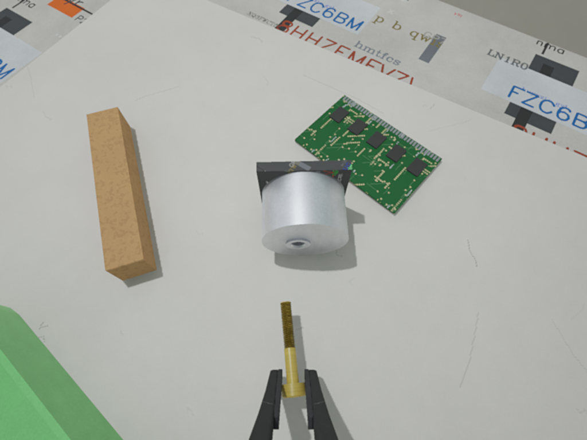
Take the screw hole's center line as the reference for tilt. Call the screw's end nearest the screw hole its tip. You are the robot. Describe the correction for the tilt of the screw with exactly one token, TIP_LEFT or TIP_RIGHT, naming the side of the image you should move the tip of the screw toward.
TIP_RIGHT

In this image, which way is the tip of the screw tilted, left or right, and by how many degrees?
Left, 4.4 degrees

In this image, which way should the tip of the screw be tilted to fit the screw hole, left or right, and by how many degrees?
Right, 4.4 degrees

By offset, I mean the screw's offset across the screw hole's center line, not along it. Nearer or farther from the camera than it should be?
farther

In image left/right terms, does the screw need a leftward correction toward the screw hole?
No
